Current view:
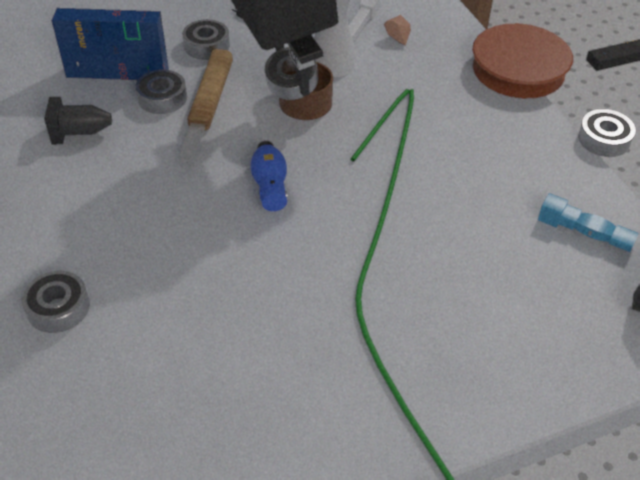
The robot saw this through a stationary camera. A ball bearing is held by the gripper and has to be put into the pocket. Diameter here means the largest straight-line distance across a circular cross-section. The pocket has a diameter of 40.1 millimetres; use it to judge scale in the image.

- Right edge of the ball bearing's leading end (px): x=318, y=77
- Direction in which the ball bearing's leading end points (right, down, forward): [0.07, 0.46, 0.88]
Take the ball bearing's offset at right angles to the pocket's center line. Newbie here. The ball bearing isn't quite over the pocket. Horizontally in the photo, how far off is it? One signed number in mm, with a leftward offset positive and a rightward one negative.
+10.5 mm
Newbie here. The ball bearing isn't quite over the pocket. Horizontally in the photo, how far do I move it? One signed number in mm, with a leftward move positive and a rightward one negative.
-10.5 mm
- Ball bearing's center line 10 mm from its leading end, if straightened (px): x=292, y=67
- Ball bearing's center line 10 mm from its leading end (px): x=290, y=70
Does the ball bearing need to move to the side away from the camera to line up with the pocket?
Yes
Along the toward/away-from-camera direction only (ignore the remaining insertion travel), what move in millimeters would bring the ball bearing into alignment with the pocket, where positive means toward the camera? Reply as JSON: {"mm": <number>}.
{"mm": -13.6}
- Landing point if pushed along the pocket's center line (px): x=292, y=88
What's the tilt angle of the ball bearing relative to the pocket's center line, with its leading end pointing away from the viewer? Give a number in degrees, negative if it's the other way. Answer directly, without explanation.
+14
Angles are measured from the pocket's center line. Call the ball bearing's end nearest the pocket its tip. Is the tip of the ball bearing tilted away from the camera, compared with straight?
Yes
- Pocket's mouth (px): x=305, y=77
